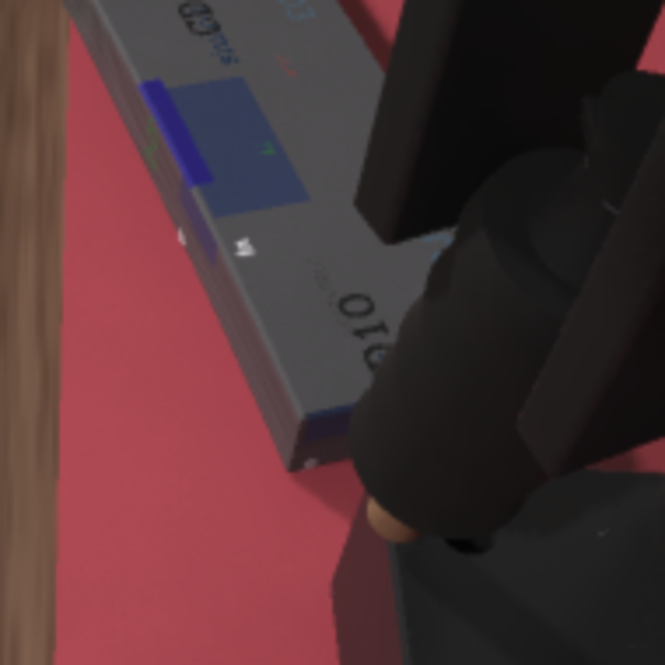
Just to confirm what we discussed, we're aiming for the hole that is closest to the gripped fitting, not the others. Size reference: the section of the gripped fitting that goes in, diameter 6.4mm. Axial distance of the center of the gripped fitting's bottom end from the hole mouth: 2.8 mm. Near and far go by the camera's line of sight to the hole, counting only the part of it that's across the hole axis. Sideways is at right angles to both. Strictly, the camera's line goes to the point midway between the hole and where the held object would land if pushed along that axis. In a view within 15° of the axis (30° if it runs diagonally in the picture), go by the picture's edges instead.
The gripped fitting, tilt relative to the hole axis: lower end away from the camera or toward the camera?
Away
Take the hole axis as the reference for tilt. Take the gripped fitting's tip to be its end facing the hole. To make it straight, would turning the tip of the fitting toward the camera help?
Yes
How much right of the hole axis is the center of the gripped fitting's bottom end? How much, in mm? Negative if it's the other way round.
-7
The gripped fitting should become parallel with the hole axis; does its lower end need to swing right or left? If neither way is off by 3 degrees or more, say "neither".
Right
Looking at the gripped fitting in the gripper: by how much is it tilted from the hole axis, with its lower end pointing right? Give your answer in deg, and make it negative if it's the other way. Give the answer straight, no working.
-6
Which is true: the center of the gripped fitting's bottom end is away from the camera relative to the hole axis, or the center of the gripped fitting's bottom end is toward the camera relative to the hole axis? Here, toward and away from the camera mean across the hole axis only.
Toward
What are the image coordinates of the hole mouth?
(468, 528)
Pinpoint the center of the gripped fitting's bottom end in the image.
(396, 515)
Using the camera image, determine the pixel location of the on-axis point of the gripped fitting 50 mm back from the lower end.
(582, 253)
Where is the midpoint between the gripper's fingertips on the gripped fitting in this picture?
(548, 307)
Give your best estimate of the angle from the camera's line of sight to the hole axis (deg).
33 degrees
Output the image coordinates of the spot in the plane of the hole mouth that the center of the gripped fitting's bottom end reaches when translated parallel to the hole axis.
(390, 528)
